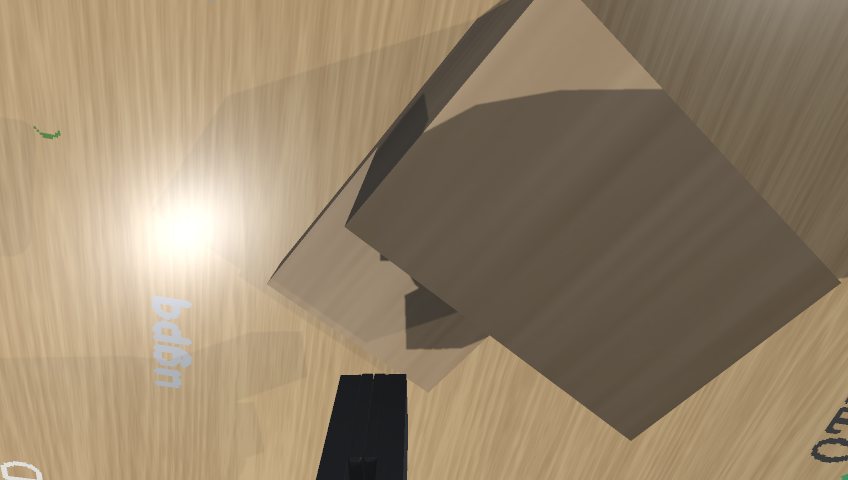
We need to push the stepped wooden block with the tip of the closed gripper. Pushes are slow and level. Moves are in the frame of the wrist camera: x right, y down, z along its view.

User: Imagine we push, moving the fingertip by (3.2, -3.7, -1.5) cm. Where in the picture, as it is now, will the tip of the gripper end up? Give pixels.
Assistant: (542, 226)

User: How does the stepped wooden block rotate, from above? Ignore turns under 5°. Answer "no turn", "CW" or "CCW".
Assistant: CCW

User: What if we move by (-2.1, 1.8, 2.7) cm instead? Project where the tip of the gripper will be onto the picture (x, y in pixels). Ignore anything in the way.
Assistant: (308, 432)

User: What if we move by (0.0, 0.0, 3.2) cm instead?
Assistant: (387, 361)

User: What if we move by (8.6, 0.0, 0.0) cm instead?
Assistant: (776, 400)

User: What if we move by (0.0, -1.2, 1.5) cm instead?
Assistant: (382, 333)
